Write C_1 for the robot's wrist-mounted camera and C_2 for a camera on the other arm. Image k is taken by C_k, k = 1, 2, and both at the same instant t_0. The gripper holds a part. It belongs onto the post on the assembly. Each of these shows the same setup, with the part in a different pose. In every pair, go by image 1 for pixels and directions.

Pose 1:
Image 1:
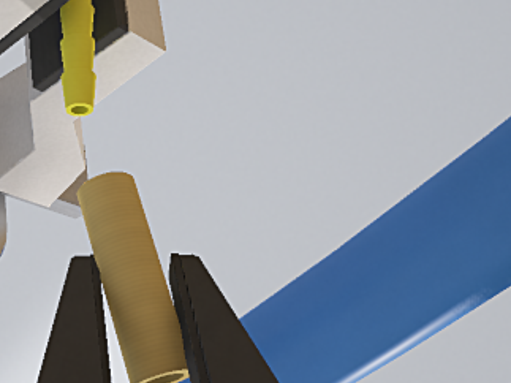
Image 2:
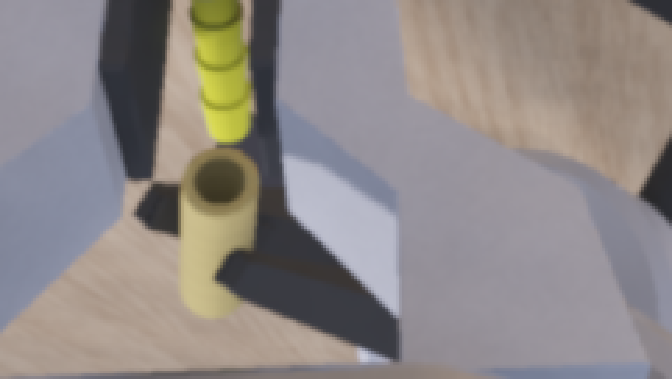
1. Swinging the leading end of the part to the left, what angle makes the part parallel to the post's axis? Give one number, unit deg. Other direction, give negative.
-13
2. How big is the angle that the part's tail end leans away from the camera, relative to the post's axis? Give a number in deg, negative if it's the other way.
-4
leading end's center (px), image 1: (105, 185)
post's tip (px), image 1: (79, 110)
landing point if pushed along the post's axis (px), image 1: (102, 108)
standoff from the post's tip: 12.1 mm

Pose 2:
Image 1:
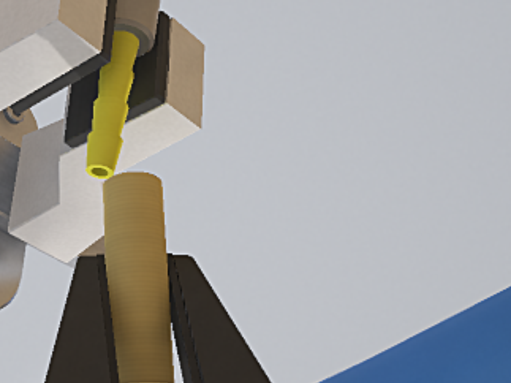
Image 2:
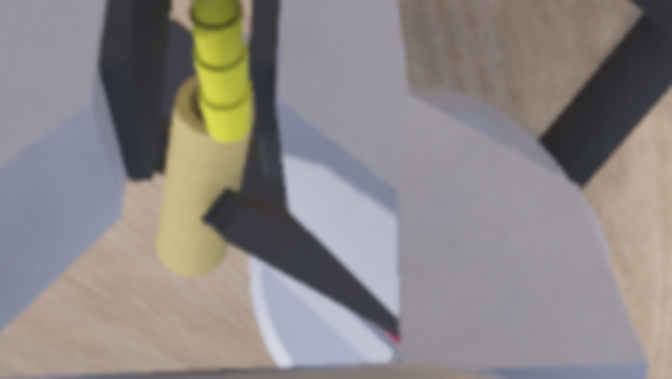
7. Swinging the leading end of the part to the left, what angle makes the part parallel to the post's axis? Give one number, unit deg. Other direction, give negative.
-11
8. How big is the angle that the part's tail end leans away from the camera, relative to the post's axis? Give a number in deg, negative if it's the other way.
4
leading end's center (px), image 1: (132, 182)
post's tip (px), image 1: (99, 172)
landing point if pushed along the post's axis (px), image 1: (134, 169)
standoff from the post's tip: 2.1 mm

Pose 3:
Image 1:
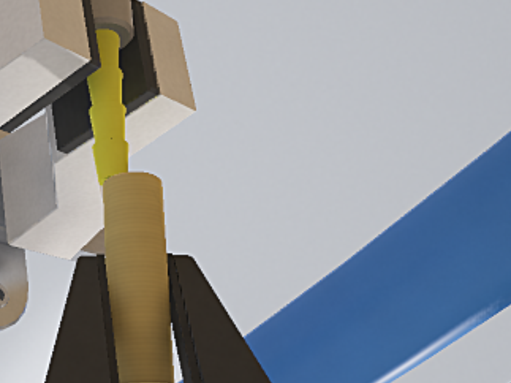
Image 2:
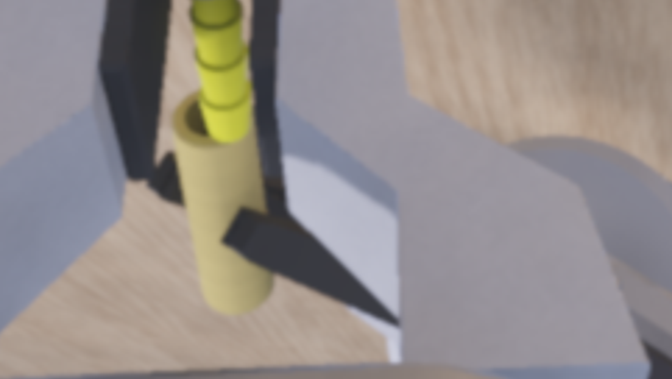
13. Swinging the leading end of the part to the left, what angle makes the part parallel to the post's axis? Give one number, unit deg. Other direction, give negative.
2
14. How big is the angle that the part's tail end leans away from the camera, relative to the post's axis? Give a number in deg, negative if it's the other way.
0
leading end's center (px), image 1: (132, 182)
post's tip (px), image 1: (113, 181)
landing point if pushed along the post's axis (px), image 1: (132, 180)
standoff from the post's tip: 0.3 mm

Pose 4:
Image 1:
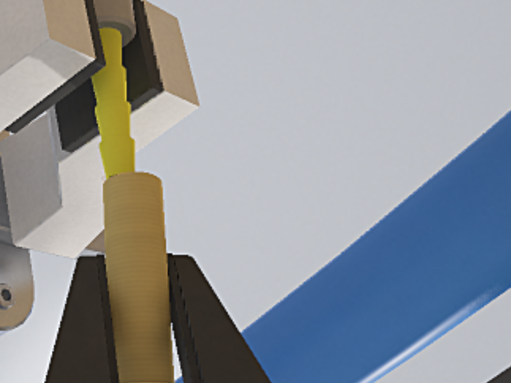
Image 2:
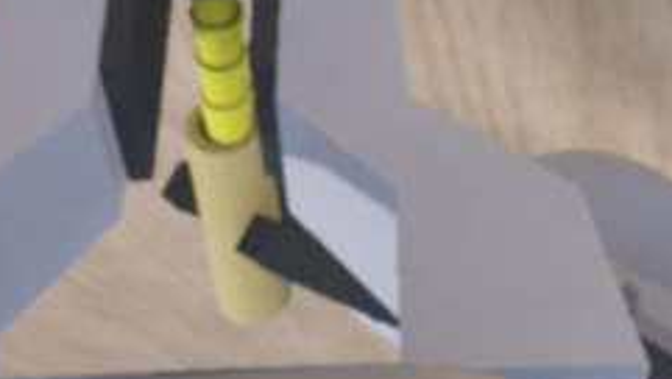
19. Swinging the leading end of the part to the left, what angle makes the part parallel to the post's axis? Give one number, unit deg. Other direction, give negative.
4
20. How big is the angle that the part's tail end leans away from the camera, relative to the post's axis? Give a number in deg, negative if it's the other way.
-1
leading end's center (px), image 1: (132, 182)
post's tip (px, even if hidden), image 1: (121, 179)
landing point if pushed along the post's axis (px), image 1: (131, 176)
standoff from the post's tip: 0.9 mm

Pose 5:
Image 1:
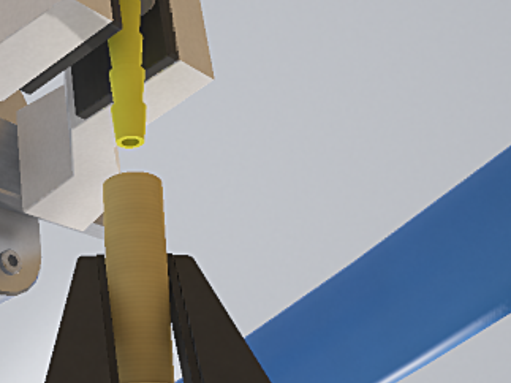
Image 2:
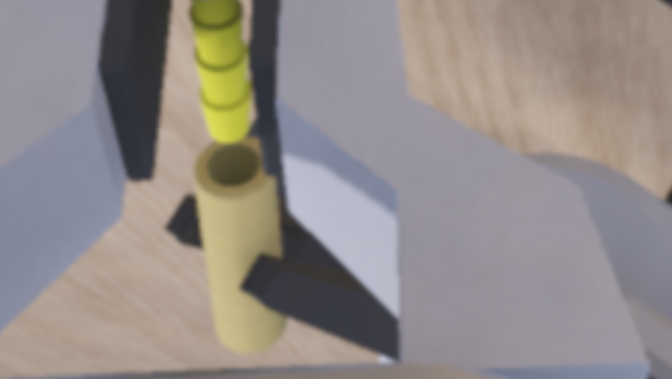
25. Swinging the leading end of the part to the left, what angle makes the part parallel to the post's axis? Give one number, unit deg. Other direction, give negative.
0
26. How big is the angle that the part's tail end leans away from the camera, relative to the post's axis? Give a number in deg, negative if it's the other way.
0
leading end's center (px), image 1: (132, 182)
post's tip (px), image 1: (130, 142)
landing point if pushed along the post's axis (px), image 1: (130, 142)
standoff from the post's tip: 6.2 mm
